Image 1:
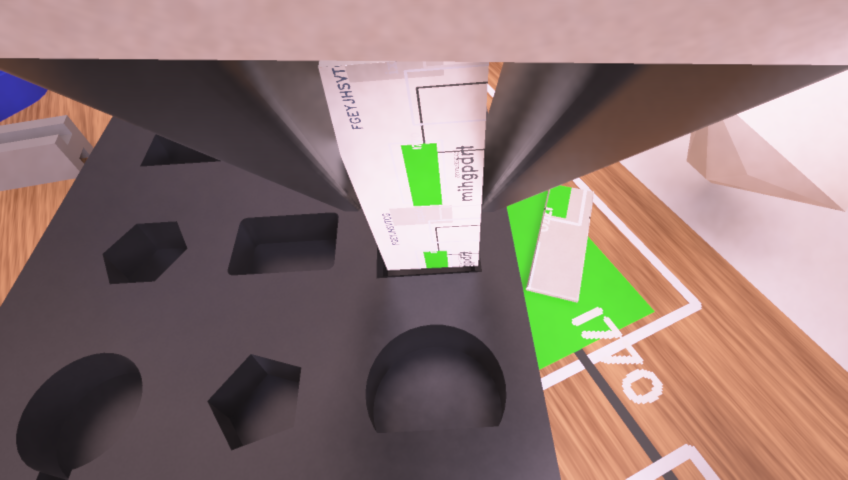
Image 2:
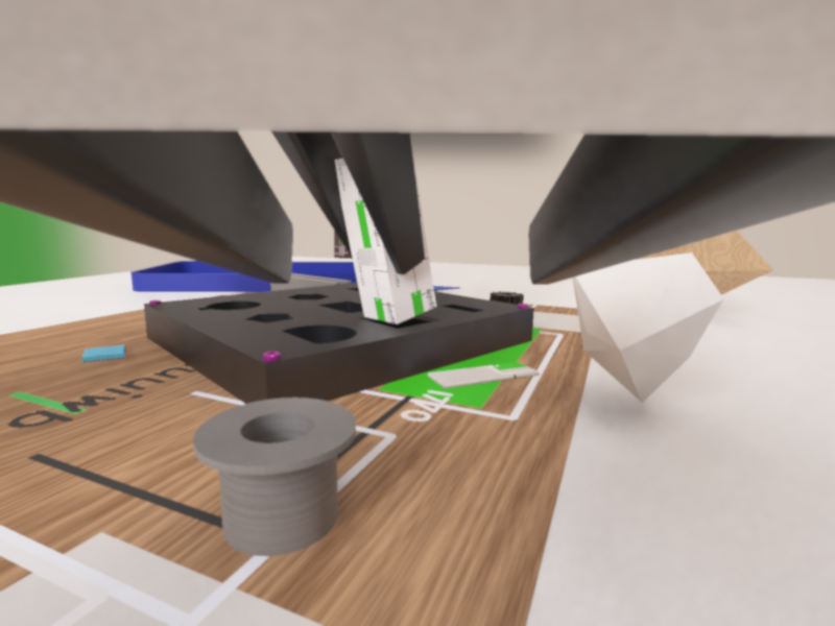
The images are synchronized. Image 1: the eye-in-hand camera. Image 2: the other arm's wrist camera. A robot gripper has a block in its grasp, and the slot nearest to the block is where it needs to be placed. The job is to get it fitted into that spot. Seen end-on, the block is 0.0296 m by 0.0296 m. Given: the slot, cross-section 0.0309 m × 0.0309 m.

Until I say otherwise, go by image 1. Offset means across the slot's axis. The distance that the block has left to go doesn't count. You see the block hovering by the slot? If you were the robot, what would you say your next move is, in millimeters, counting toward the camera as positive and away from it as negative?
-1.3 mm
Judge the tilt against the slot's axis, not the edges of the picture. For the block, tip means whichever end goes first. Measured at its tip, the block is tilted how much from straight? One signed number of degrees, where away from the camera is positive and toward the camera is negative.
+12°
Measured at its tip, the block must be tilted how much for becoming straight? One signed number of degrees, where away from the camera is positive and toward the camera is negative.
-12°
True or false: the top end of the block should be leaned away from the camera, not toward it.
True
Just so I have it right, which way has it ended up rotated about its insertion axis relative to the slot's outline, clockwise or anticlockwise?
Clockwise
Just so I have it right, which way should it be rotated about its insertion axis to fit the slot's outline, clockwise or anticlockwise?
Anticlockwise
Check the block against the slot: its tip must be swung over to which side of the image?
Left
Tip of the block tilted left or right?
Right
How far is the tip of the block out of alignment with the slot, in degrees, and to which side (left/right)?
3 degrees, right
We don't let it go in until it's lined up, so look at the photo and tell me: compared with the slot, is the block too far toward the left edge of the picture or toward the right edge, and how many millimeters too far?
Toward the right edge, 1.8 mm
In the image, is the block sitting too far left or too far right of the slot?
Right
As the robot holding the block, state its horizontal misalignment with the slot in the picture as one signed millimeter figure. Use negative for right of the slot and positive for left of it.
-1.8 mm
